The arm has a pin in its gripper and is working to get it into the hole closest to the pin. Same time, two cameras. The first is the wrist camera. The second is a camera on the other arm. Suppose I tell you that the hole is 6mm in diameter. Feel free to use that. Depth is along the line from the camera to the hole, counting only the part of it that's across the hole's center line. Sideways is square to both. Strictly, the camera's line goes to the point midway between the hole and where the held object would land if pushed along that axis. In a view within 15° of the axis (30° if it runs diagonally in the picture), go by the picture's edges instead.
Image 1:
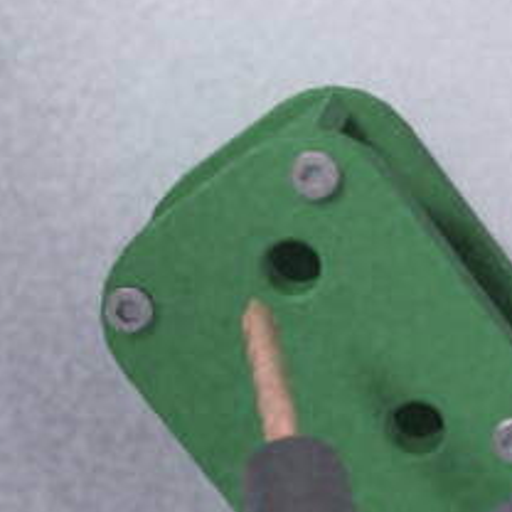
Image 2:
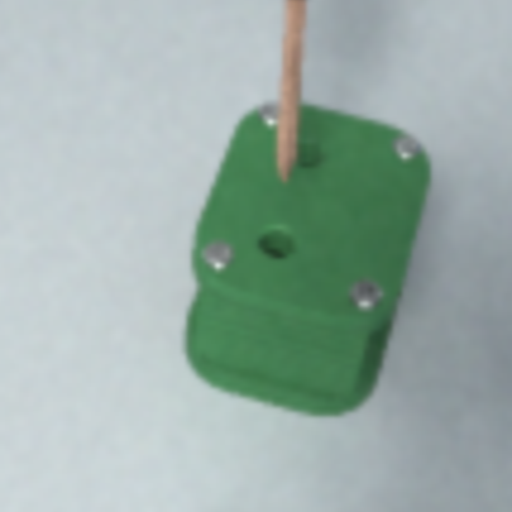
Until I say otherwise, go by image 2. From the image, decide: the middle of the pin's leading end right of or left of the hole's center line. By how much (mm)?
0 mm
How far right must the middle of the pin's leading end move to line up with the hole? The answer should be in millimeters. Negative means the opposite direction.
0
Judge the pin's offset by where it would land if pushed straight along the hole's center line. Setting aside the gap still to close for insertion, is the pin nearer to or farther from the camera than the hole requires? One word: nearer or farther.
nearer
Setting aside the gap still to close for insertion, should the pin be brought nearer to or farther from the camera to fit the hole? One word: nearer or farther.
farther
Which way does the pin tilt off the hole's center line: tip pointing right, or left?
right
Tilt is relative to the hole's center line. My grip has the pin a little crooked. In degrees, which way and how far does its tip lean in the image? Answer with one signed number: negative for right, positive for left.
-4°
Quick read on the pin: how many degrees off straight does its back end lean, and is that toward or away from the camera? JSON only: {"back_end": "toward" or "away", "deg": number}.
{"back_end": "away", "deg": 15}
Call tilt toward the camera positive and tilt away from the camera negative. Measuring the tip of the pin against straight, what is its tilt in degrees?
+15°
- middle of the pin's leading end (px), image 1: x=254, y=299
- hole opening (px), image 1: x=292, y=270
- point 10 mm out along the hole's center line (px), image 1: x=279, y=298
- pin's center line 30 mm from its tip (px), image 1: x=287, y=454
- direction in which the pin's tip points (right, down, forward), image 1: [-0.12, -0.47, 0.87]
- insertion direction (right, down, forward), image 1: [0.12, -0.34, 0.93]
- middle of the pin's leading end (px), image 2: x=284, y=182
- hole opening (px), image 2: x=277, y=241
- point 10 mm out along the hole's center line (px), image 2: x=283, y=200
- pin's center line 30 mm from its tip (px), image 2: x=295, y=7
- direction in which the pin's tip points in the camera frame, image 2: [0.02, 0.83, 0.56]
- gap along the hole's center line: 17 mm
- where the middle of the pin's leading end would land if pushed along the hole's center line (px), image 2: x=273, y=252
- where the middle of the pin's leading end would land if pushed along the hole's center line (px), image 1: x=277, y=251
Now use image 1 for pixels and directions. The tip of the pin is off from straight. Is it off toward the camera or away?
toward
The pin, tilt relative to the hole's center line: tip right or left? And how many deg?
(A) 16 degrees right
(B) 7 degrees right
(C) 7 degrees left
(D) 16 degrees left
D
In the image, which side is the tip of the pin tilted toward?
Left
